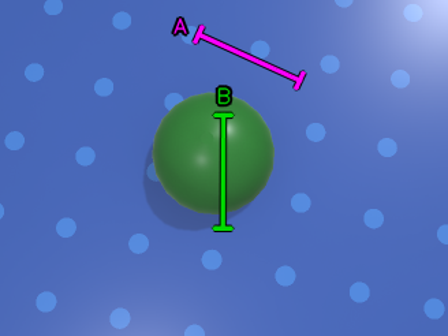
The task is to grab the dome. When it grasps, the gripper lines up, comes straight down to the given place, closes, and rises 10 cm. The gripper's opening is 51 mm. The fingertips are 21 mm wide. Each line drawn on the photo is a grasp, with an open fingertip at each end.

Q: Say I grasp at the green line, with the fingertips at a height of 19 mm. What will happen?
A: A finger hits the dome on the way in.
